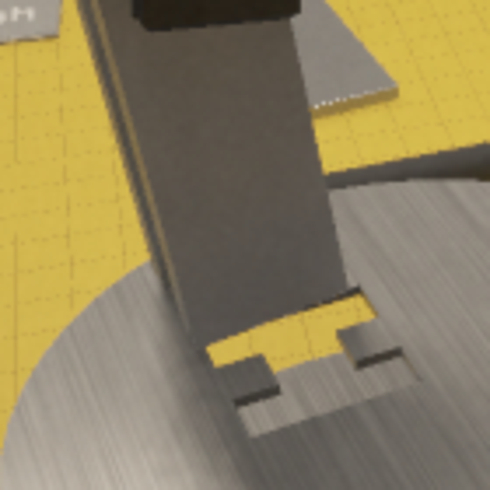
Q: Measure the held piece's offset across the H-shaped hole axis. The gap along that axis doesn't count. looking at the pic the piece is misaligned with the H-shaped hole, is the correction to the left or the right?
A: to the right
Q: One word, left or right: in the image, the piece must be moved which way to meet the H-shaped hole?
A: right
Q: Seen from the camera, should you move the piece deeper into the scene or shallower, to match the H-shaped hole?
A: Shallower
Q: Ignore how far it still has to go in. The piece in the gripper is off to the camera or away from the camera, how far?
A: Away from the camera, 19 mm.
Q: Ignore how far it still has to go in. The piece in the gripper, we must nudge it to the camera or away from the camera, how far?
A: To the camera, 19 mm.
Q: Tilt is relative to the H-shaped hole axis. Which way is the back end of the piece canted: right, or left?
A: It's canted left.
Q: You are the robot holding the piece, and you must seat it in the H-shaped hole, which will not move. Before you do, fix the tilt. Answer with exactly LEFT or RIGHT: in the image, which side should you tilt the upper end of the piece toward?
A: RIGHT
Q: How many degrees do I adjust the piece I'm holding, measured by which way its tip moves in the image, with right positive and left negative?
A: -6°
